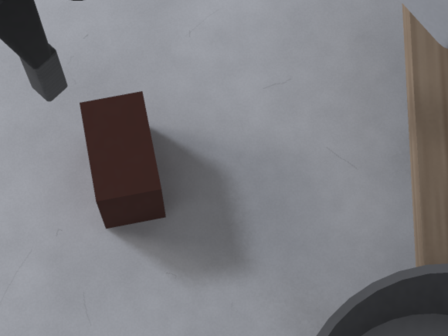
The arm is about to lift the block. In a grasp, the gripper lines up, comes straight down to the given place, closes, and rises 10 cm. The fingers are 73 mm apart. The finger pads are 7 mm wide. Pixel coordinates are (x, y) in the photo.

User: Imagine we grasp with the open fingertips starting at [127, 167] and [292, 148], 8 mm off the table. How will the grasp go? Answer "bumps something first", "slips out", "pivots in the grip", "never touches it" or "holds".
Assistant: bumps something first
